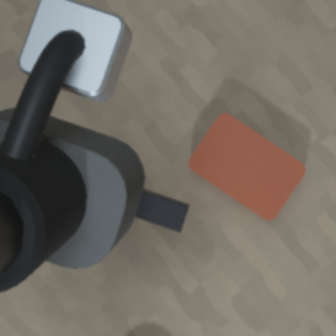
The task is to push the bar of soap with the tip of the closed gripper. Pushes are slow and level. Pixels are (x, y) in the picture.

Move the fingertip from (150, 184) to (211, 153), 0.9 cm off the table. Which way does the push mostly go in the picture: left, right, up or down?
right

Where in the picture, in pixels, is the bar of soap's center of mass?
(246, 167)

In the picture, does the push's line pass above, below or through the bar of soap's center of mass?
Above it

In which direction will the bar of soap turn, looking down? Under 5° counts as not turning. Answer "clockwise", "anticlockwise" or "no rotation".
clockwise
